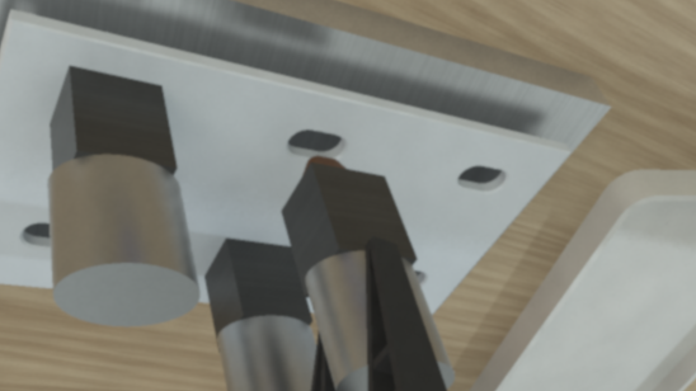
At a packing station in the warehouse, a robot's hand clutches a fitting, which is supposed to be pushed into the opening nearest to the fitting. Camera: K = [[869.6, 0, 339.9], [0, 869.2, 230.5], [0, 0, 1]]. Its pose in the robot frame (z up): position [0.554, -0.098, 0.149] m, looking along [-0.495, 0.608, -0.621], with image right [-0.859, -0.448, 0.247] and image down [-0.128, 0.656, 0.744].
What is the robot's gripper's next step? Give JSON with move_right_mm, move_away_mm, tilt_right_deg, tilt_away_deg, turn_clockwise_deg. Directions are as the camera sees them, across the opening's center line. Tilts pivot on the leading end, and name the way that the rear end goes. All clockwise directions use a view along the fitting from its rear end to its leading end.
{"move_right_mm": 0.0, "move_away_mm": 0.0, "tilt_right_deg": 0, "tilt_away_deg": 0, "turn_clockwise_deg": 0}
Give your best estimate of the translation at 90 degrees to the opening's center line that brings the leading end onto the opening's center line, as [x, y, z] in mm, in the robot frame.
[0.0, 0.0, 0.0]
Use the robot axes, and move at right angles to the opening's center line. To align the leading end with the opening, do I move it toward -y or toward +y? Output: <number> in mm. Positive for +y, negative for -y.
0.0
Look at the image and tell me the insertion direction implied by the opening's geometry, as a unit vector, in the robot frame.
[0.00, 0.00, -1.00]
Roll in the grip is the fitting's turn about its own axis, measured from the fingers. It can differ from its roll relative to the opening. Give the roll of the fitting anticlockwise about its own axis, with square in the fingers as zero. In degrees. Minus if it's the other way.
0
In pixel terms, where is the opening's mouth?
[317, 147]
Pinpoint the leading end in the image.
[322, 163]
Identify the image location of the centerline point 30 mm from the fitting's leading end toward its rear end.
[360, 276]
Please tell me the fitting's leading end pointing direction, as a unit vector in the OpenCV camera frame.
[-0.25, -0.75, 0.62]
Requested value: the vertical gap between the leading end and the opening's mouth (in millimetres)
5.2 mm
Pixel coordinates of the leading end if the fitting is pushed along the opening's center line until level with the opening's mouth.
[317, 146]
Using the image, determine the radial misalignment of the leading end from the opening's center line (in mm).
0.0 mm
